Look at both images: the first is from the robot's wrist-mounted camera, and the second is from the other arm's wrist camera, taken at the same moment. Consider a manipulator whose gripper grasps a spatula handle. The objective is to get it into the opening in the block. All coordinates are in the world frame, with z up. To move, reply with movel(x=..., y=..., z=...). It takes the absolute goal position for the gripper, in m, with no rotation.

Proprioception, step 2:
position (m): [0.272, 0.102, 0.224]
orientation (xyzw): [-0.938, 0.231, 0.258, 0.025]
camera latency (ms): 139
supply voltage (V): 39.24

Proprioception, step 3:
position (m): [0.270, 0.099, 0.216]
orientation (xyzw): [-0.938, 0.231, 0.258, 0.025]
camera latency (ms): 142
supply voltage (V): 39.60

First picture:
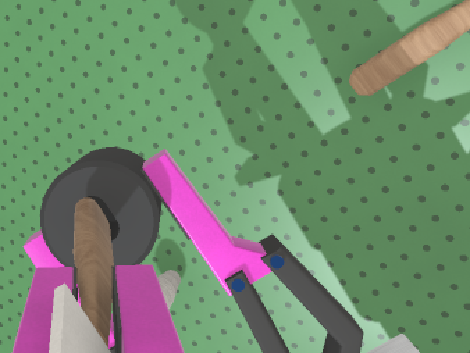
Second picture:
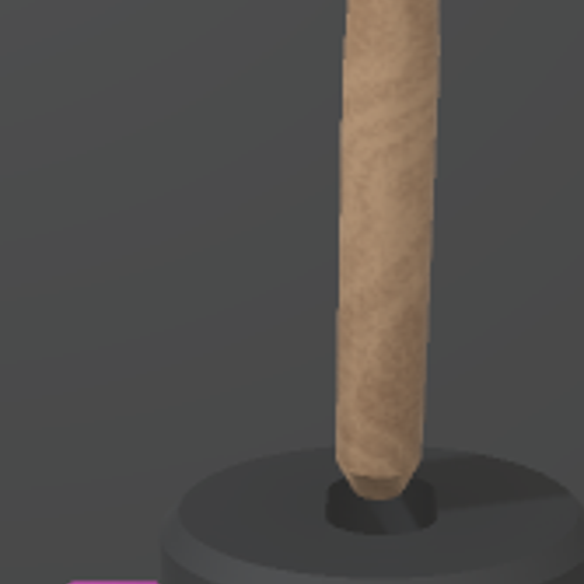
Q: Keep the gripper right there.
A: movel(x=0.270, y=0.099, z=0.216)

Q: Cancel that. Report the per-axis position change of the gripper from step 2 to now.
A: [-0.002, -0.003, -0.008]
